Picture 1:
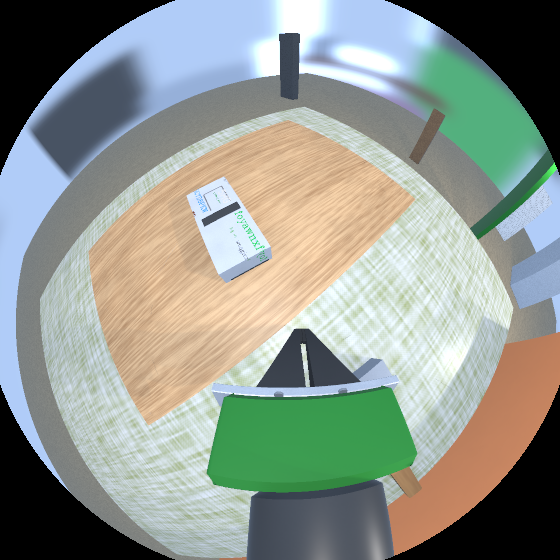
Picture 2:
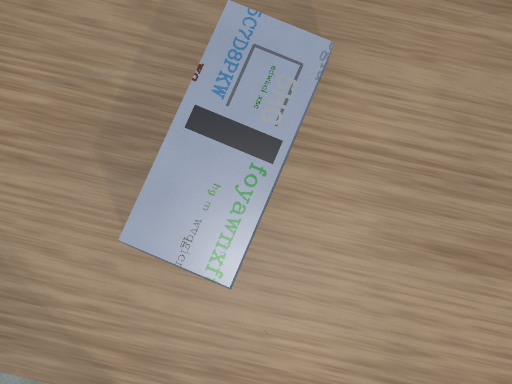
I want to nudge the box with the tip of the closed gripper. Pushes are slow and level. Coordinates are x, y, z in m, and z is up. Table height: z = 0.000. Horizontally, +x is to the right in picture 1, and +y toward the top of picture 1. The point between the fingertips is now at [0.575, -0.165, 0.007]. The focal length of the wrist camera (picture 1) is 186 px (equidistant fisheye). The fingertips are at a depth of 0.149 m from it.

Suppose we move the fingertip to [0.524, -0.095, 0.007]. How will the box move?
It slides along with almost no turn.

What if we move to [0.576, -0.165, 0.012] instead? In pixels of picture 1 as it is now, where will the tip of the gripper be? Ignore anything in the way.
[303, 329]

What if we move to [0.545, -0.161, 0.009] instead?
[265, 325]
